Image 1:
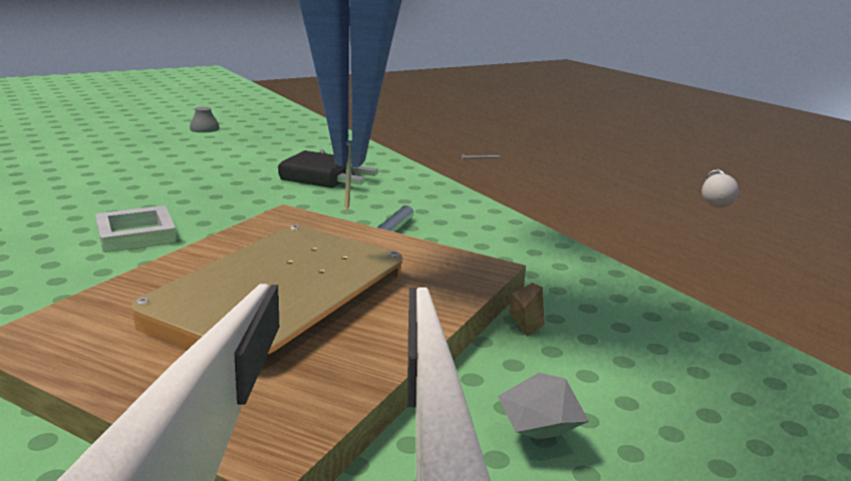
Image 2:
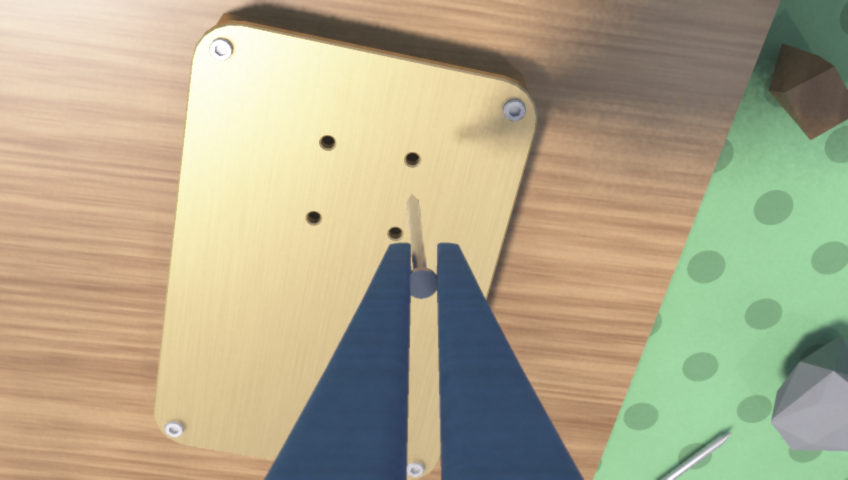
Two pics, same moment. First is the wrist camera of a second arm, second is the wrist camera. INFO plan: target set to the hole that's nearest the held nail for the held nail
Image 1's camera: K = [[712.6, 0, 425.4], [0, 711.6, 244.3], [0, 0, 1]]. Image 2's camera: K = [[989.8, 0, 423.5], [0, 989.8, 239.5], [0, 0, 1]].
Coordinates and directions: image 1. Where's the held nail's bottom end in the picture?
(346, 212)
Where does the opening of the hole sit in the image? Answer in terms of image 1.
(344, 258)
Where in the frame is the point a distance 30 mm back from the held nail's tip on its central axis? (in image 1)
(350, 148)
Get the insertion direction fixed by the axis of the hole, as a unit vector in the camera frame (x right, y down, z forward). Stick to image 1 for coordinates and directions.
[-0.04, 0.92, 0.39]
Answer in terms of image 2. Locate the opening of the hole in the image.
(412, 159)
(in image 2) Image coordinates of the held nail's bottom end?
(412, 194)
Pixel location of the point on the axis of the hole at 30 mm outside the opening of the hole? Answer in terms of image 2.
(410, 228)
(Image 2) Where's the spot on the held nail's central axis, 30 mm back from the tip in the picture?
(420, 275)
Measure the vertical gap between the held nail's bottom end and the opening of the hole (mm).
21.5 mm
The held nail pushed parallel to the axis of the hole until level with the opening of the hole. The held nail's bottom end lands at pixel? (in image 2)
(413, 148)
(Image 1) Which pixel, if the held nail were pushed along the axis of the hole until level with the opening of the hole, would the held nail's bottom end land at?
(346, 255)
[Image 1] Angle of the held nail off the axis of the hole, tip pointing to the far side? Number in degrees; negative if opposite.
0
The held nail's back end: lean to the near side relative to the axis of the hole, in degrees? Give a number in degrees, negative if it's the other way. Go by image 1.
0
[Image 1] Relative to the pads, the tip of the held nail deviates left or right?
Left
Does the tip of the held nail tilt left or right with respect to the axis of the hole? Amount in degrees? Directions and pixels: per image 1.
Left, 3°
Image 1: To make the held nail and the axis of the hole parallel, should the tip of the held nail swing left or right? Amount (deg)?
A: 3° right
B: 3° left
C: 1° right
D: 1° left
A
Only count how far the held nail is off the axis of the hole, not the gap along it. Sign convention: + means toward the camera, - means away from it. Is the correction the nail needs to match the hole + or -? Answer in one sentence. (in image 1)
The correction is +.
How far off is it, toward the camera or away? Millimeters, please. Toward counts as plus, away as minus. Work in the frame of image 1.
-2.3 mm
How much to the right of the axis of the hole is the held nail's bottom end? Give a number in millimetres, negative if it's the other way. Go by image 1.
+1.1
